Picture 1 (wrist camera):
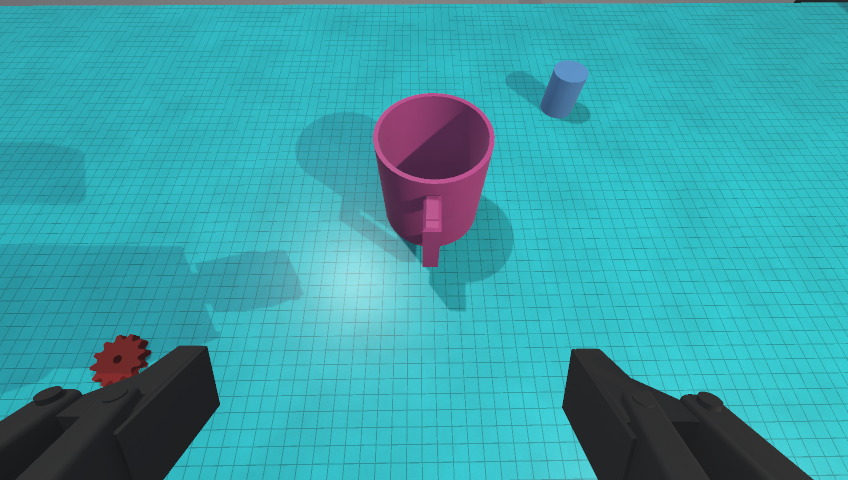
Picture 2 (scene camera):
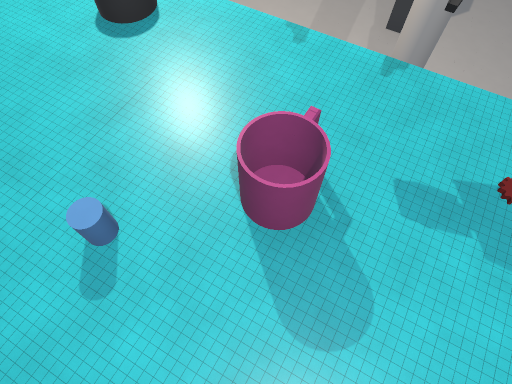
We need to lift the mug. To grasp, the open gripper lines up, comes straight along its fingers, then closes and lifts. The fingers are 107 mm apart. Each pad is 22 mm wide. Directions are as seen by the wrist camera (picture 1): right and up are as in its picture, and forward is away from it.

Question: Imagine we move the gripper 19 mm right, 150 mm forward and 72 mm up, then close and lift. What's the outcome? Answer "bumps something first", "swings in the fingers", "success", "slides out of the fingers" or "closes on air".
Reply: success

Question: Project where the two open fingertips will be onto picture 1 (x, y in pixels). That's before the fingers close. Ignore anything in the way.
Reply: [364, 198] and [506, 200]
